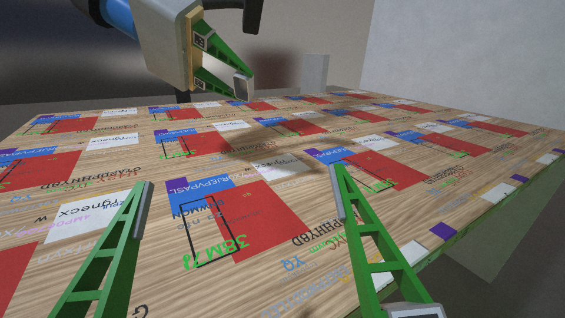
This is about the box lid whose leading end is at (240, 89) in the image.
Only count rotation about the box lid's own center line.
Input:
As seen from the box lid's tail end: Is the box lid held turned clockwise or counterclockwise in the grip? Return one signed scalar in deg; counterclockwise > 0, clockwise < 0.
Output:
-16

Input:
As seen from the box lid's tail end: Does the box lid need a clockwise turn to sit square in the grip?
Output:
No

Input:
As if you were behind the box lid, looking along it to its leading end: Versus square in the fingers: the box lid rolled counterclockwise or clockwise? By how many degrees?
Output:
16° clockwise

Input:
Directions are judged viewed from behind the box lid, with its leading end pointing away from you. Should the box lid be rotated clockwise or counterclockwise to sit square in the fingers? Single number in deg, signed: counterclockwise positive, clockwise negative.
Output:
16
